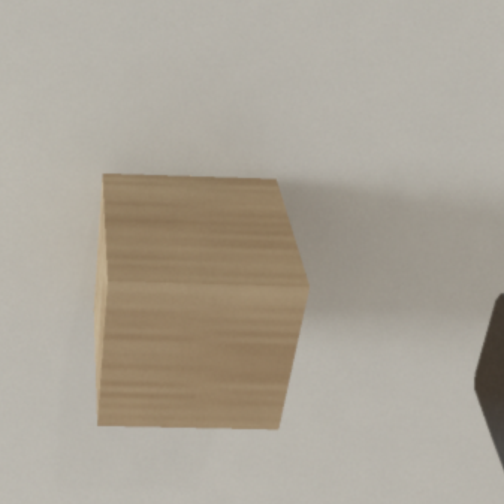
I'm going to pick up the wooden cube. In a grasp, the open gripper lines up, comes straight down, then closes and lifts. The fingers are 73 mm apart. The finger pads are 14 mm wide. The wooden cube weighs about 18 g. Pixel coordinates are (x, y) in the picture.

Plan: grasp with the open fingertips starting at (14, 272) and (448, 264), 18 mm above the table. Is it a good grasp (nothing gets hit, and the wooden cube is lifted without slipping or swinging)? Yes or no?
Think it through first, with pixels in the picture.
Way in: clear.
The fingers overlap it by 13 mm from their tips.
Width at the pads: 31 mm
Once gripped, the pads press on it head-on.
Weight: about 18 g
Center of mass: (189, 299), 9 mm horizontally from the middle of where it's gripped
The pads can hold that.
Answer: Yes
